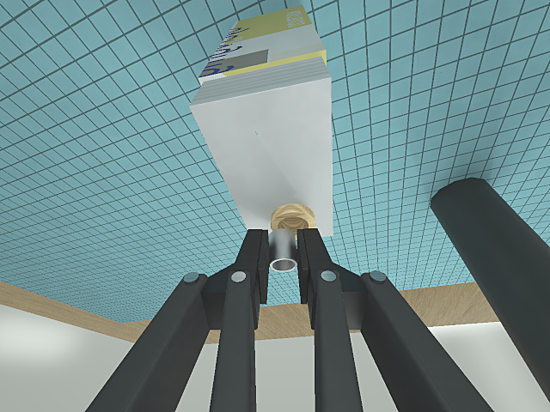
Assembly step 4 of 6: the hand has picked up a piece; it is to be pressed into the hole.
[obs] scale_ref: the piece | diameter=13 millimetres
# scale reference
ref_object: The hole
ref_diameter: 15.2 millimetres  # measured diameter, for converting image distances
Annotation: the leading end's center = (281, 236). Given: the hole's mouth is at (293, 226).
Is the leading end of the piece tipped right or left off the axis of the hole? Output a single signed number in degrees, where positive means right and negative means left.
-2.1
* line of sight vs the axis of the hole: 52.7°
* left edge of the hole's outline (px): (277, 227)
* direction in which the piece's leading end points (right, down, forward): [-0.03, -0.73, 0.68]
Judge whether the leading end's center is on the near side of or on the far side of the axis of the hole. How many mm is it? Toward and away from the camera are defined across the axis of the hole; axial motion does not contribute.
far side, 2 mm
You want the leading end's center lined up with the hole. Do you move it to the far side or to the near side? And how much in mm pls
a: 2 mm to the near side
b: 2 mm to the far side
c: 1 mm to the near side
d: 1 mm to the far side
a
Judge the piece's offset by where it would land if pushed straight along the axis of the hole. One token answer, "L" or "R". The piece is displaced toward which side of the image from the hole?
L
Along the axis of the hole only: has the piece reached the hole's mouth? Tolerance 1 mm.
no
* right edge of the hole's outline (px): (308, 226)
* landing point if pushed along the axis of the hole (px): (281, 229)
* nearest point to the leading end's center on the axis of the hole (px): (293, 233)
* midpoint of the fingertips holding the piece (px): (282, 244)
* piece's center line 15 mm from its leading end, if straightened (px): (282, 264)
